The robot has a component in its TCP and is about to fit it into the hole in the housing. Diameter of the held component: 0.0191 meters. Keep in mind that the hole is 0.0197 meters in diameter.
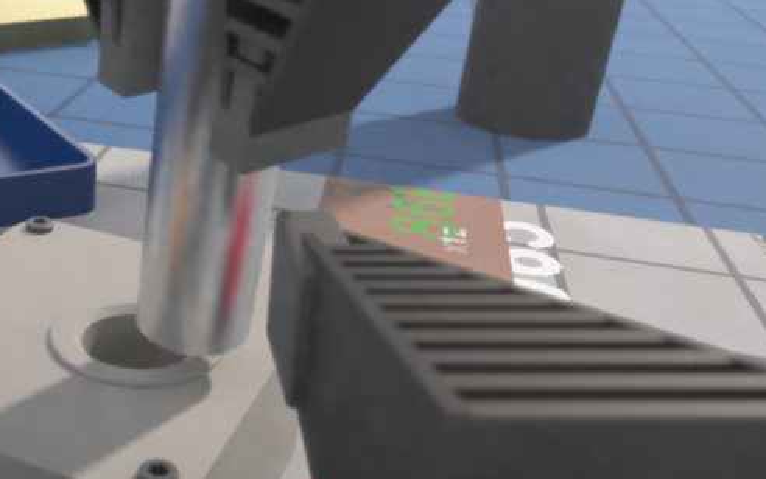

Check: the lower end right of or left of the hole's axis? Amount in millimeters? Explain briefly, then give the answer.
Lower end at (192, 320), hole at (136, 334)
Gap along the axis ≈ 7.3 mm
Pushed straight in, it lands at (189, 357)
Its miss has a component of 54.5 px right
Scale that way ≈ 5.79 px/mm
Offset = 54.5 / 5.79 = 9.4 mm
Final answer: right, 9.4 mm
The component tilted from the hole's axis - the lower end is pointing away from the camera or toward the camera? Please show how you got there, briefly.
If it were straight, the component would be seen about 61° from end-on
It's seen about 54° from end-on
Its rear end leans 61 - 54 = 7° toward the camera, so its lower end points away from the camera
Final answer: away
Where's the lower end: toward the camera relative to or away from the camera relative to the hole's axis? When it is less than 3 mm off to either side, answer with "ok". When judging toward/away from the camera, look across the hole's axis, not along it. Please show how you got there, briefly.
Lower end at (192, 320), hole at (136, 334)
Gap along the axis ≈ 7.3 mm
Pushed straight in, it lands at (189, 357)
Its miss has a component of 19.1 px toward the camera
Scale that way ≈ 2.99 px/mm
Offset = 19.1 / 2.99 = 6.4 mm
Final answer: toward
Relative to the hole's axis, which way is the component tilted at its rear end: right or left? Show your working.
Lower end at (192, 320)
20 mm back along its center line: (206, 216)
If it were straight, that would be at (202, 209)
The difference has a component of 4.2 px right
At about 6.43 px/mm, that's 4.2 / 6.43 = 0.7 mm
Its rear end leans asin(0.7 / 20) = 2° that way, so its lower end points left
Final answer: right
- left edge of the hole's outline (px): (81, 330)
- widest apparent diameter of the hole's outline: 112 px
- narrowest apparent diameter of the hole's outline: 57 px
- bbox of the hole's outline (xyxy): [81, 307, 192, 364]
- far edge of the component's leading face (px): (194, 288)
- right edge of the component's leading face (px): (250, 326)
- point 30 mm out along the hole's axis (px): (146, 175)
